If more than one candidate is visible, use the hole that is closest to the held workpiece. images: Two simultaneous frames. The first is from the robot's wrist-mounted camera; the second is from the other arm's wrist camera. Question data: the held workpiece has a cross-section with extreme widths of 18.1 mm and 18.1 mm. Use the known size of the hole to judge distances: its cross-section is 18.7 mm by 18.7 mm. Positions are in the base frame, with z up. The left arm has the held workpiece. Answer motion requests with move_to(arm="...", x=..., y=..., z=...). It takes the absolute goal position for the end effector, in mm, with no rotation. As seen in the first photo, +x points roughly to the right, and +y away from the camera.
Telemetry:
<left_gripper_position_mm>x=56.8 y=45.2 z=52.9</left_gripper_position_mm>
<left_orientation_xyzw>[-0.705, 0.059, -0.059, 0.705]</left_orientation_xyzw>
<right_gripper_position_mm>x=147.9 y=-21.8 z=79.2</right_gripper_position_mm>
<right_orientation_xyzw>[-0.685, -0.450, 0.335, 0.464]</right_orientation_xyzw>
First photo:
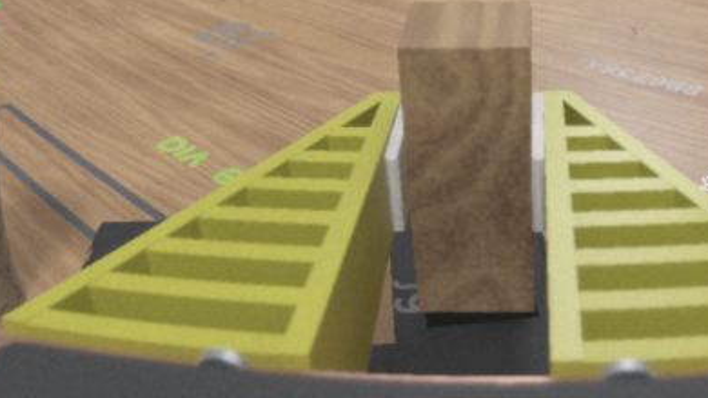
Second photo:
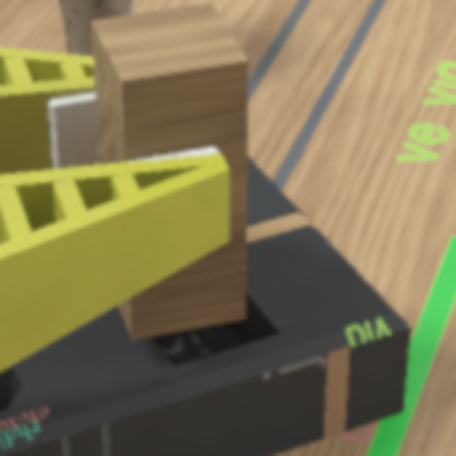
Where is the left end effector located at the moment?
x=56.8 y=45.2 z=52.9
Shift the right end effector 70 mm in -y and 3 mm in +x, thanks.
move_to(arm="right", x=150.9, y=-91.8, z=79.2)
